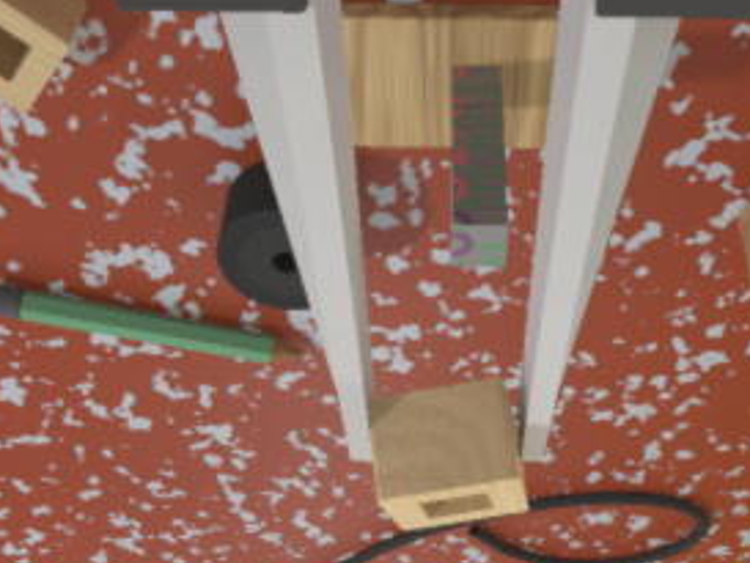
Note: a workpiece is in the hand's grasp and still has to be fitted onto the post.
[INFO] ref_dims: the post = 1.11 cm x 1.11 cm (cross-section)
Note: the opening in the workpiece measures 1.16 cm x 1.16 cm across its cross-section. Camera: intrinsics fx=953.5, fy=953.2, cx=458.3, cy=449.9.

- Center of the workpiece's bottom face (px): (444, 409)
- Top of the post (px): (478, 246)
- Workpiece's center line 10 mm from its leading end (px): (451, 464)
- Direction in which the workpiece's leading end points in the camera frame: [-0.13, -0.94, 0.30]
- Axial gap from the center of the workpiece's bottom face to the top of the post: 42 mm
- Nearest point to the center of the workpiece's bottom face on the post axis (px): (482, 412)
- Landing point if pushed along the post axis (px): (445, 242)
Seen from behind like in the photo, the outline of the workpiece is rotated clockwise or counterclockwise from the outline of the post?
counterclockwise
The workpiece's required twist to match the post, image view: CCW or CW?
CW
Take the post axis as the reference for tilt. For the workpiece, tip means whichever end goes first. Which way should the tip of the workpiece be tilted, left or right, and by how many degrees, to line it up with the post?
Right, 7 degrees
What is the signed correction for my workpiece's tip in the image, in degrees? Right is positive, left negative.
7°
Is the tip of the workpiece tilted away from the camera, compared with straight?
No
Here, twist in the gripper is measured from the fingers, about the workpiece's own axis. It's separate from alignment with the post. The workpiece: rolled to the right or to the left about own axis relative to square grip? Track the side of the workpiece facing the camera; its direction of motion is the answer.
Left
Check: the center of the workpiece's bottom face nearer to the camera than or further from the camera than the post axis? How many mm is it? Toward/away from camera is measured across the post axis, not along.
1 mm nearer
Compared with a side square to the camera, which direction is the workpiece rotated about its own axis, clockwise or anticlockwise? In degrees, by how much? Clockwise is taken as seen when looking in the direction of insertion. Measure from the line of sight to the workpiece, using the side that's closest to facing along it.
6 degrees anticlockwise
